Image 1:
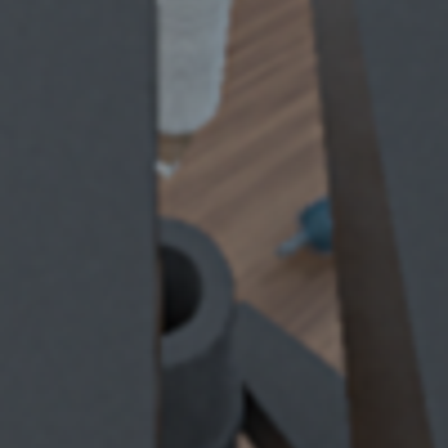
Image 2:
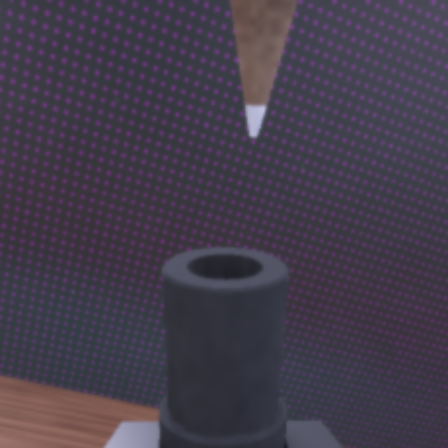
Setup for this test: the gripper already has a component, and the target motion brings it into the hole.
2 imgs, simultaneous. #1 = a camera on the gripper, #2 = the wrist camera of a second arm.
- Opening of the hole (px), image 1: (155,288)
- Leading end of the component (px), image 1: (167,173)
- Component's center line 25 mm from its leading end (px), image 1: (179,24)
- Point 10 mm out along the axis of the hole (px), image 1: (155,239)
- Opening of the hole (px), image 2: (225,266)
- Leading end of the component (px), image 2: (253,136)
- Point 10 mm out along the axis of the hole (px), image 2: (226,188)
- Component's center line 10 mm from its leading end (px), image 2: (260,41)
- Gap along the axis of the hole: 15.6 mm
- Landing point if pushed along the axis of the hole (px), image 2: (248,260)
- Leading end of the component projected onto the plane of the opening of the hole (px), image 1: (166,252)
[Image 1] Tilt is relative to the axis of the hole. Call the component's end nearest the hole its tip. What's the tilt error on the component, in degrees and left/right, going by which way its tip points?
3° left
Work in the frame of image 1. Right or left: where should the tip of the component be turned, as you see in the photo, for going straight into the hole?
right
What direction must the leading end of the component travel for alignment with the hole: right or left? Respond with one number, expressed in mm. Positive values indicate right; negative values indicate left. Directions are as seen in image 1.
-1.2
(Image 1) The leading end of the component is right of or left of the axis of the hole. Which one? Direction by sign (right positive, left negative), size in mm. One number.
1.2
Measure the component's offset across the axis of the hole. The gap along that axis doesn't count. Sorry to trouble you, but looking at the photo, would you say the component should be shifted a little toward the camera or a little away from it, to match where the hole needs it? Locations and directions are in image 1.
toward
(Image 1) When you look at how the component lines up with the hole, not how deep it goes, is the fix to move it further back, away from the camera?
No
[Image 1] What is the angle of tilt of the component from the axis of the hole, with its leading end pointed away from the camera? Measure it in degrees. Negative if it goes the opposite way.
0
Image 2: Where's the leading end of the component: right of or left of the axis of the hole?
Right
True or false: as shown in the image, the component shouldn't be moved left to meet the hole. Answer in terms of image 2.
False
